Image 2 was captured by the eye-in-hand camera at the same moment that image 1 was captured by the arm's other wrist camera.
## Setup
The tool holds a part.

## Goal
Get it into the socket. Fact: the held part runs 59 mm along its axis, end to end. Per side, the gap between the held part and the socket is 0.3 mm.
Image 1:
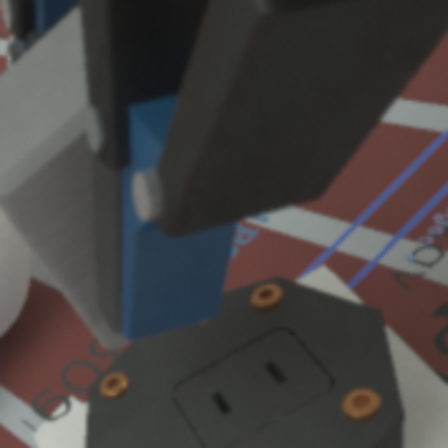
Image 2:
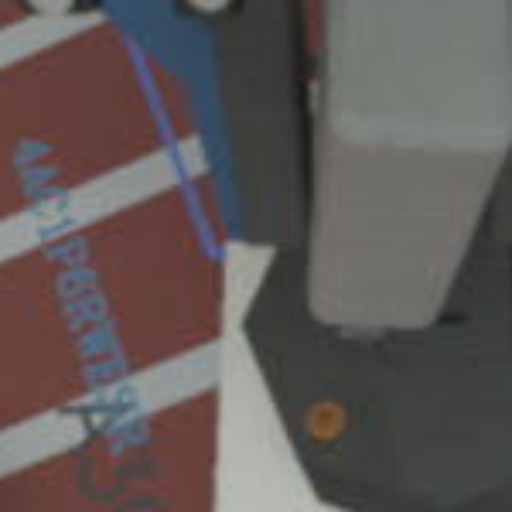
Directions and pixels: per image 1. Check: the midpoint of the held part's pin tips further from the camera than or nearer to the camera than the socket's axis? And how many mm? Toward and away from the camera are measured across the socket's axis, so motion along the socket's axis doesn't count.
further, 10 mm
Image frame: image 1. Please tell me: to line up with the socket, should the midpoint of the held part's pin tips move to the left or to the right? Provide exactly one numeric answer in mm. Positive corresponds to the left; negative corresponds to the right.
-11
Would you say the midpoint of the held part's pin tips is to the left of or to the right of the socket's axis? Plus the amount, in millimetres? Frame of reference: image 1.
left, 11 mm
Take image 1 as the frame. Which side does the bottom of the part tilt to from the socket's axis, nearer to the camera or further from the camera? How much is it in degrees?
further, 15°
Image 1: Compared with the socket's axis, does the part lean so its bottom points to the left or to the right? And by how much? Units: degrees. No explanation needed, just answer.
right, 4°
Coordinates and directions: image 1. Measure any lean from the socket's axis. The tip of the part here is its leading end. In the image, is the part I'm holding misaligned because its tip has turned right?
Yes
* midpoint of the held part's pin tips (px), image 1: (172, 332)
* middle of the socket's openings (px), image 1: (248, 387)
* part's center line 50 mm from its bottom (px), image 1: (70, 146)
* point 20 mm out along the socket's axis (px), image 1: (229, 314)
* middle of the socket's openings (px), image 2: (446, 284)
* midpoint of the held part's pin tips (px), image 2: (362, 295)
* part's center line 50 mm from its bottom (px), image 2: (410, 76)
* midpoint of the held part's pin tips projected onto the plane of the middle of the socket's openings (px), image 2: (371, 337)
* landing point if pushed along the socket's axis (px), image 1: (187, 374)
